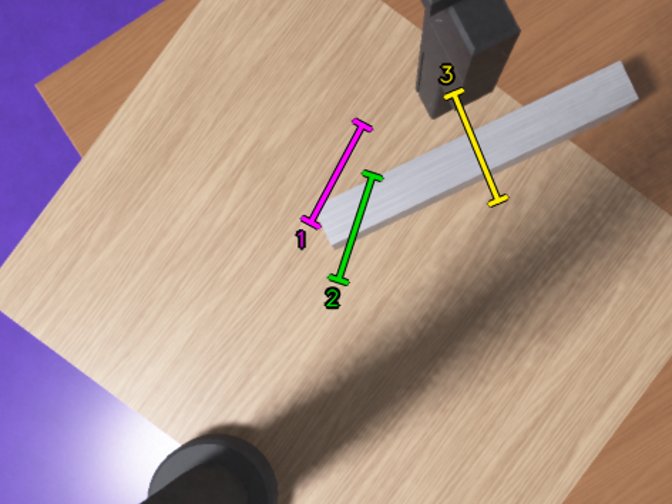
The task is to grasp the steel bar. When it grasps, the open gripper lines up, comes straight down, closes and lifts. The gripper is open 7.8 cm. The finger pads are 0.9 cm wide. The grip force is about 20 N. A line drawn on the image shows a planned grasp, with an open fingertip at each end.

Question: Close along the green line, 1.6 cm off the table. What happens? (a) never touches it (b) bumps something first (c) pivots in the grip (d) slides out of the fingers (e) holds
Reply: c
